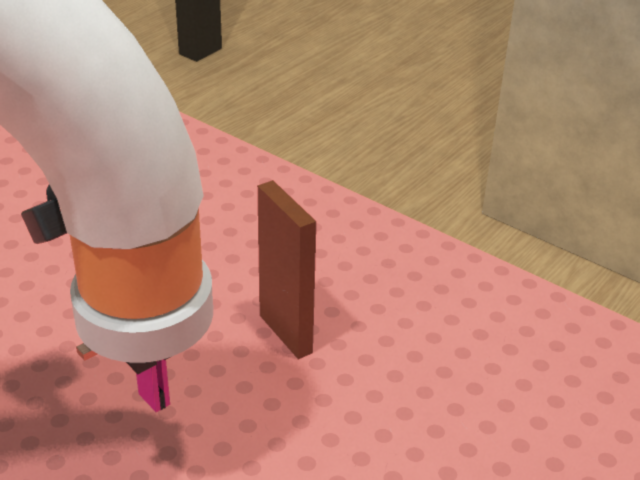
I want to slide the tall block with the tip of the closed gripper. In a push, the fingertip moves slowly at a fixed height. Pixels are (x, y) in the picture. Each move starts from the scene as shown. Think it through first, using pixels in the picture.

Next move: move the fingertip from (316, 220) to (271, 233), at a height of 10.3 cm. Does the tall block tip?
Center of mass: (285, 271)
The push is 10.3 cm up, and the edge of the base is 0.7 cm past the center of mass.
Tipping takes table friction over about 0.1, and most tables have more.
Answer: Yes.

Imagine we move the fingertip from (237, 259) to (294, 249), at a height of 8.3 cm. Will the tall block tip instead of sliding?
Center of mass: (285, 271)
The push is 8.3 cm up, and the edge of the base is 0.7 cm past the center of mass.
Tipping takes table friction over about 0.1, and most tables have more.
Answer: Yes.
